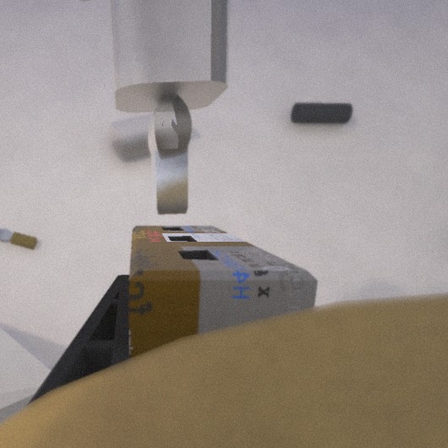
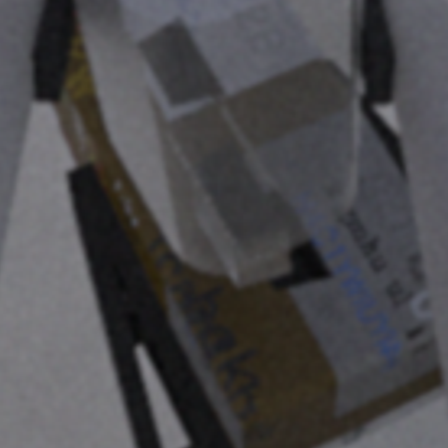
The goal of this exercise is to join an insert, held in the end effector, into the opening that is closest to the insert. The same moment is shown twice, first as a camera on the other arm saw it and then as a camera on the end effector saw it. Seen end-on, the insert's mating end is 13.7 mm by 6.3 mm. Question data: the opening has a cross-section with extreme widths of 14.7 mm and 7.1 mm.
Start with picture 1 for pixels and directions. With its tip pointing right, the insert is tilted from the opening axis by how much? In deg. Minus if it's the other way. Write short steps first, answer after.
Tip at (169, 212)
30 mm back along its center line: (166, 60)
If it were straight, that would be at (172, 59)
The difference has a component of 6.5 px left
At about 4.99 px/mm, that's 6.5 / 4.99 = 1.3 mm
Its back end leans asin(1.3 / 30) = 2° that way, so its tip points right
Answer: +2

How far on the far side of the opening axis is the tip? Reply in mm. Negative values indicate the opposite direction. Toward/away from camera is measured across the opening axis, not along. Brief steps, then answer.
Picture 1: tip at (169, 212), opening at (196, 254)
Picture 2: tip at (240, 244), opening at (280, 242)
Let g be the gap along the axis, d the offset away from picture 1's camera, and s the offset to the right in picture 1
s ≈ -6.6 mm
In picture 1 it looks 9.1 mm out along the axis: 0.99 g + 0.16 d + 0.01 s = 9.1
In picture 2 it looks -0.4 mm out along the axis: 0.46 g + 0.83 d + 0.32 s = -0.4
Solving: g = 9.8 mm, d = -3.4 mm
Answer: -3.4
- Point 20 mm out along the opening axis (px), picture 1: (200, 165)
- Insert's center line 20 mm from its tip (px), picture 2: (230, 163)
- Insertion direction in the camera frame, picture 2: [0.03, 0.61, 0.79]
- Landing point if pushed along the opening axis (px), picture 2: (241, 280)
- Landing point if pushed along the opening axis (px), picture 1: (168, 256)

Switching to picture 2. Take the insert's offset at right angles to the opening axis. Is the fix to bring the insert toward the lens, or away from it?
Away from the lens, 5.5 mm.

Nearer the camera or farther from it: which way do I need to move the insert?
Farther from it.
